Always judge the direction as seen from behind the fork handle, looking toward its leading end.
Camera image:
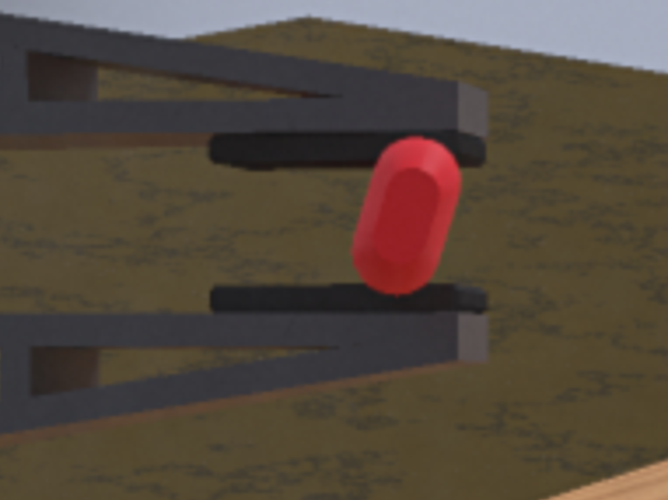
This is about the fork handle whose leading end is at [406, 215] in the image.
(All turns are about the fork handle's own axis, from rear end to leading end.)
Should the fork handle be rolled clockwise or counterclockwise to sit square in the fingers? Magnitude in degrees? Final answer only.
17 deg clockwise
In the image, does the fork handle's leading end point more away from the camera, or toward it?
toward
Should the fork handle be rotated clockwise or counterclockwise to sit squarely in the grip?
clockwise
